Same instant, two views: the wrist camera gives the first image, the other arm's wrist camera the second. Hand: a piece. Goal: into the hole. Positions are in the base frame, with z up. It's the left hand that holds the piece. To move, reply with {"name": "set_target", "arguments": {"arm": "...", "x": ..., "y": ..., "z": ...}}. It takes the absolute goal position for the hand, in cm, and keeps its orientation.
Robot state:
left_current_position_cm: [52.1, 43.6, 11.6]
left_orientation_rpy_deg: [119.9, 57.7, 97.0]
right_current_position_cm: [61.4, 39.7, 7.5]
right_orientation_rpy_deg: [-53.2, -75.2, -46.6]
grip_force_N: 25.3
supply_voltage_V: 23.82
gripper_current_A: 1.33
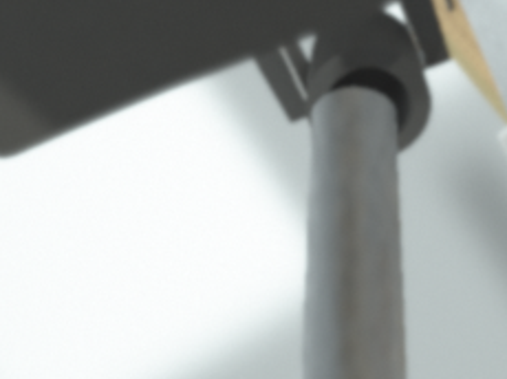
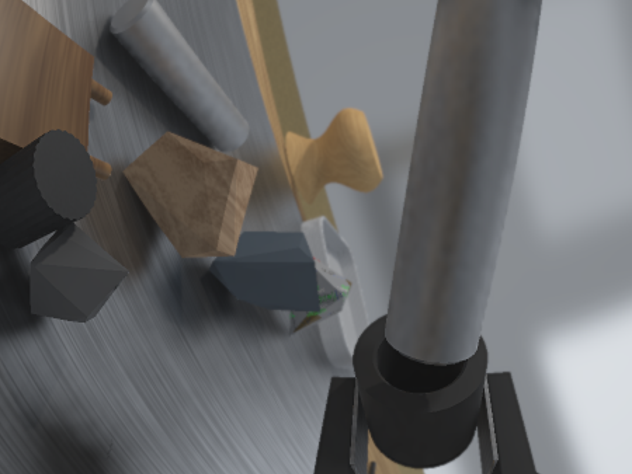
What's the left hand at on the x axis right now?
52.1
